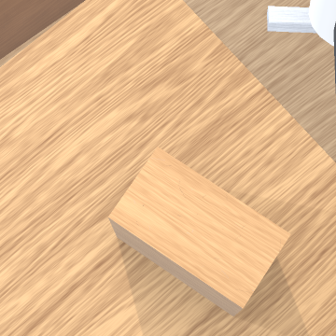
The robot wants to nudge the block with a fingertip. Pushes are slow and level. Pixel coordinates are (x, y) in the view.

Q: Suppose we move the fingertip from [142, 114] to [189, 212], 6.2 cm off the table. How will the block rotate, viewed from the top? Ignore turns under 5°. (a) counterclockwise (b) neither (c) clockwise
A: b
